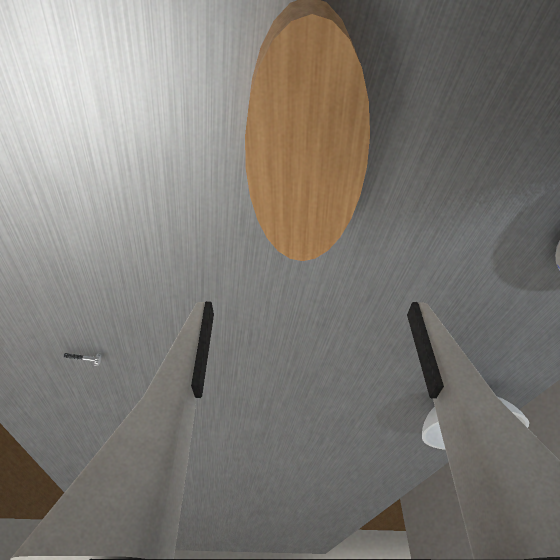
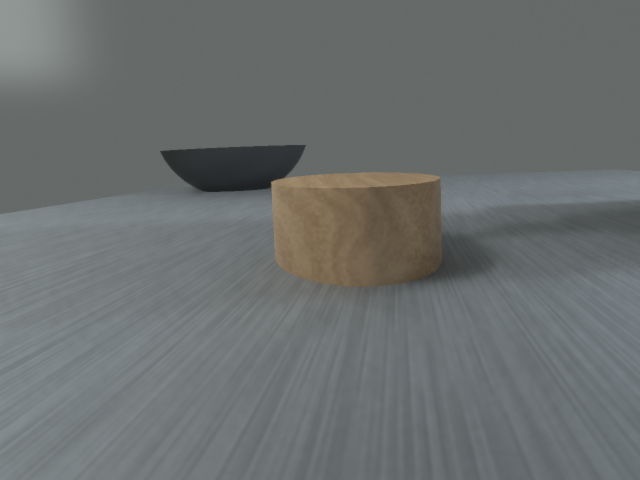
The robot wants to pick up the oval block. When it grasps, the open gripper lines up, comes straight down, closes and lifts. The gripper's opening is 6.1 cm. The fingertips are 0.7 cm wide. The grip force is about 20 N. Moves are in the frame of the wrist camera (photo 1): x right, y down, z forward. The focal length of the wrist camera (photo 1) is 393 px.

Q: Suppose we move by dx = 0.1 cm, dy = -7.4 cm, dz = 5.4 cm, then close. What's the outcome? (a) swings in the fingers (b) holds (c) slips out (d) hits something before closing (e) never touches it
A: b

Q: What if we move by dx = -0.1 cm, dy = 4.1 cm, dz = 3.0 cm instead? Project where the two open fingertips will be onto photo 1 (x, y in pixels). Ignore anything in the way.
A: (224, 407) and (381, 407)
